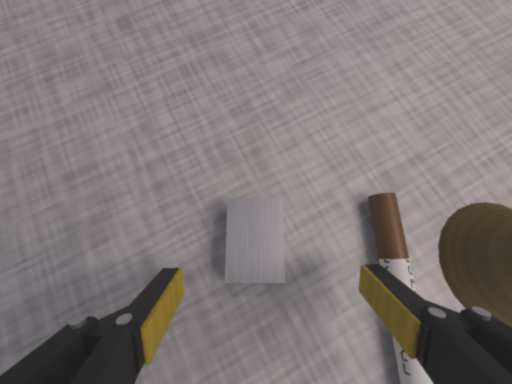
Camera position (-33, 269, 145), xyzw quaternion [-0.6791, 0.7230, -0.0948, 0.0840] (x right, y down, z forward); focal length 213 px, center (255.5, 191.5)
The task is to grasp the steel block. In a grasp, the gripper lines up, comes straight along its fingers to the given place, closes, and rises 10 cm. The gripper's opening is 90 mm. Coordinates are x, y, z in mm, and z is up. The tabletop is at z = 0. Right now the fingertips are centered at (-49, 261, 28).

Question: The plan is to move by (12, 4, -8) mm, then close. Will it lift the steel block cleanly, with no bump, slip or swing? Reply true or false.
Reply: true
